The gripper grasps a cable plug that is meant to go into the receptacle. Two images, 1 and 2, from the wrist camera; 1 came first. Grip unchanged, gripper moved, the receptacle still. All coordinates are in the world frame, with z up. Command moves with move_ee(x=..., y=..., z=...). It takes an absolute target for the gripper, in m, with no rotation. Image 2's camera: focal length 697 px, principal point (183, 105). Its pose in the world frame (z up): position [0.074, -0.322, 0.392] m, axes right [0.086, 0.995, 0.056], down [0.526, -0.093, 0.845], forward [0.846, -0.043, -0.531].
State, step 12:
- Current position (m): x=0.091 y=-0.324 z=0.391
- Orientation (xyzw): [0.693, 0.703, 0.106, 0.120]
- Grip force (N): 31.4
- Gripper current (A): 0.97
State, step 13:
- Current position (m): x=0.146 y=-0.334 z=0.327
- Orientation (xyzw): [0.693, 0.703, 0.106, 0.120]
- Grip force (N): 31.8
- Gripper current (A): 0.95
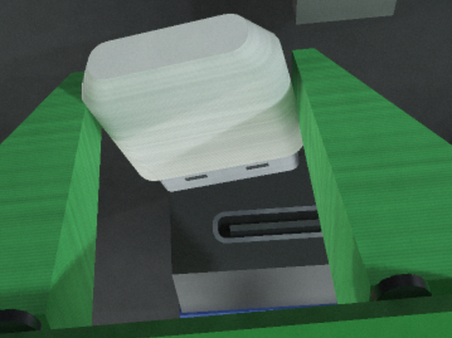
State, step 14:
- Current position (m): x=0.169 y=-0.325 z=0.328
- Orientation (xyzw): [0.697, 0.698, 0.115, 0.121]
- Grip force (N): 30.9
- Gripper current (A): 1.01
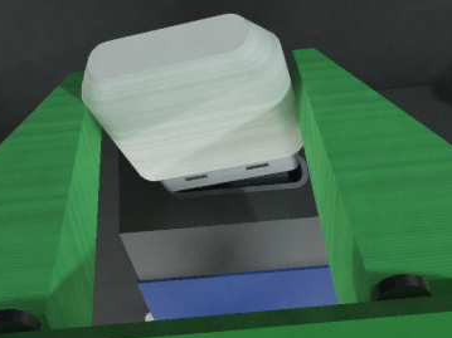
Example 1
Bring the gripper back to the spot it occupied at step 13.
move_ee(x=0.146, y=-0.334, z=0.327)

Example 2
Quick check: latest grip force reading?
30.9 N

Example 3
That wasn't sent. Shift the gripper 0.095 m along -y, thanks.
move_ee(x=0.169, y=-0.420, z=0.328)

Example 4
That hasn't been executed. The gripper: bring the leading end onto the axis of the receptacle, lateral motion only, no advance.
move_ee(x=0.169, y=-0.324, z=0.325)
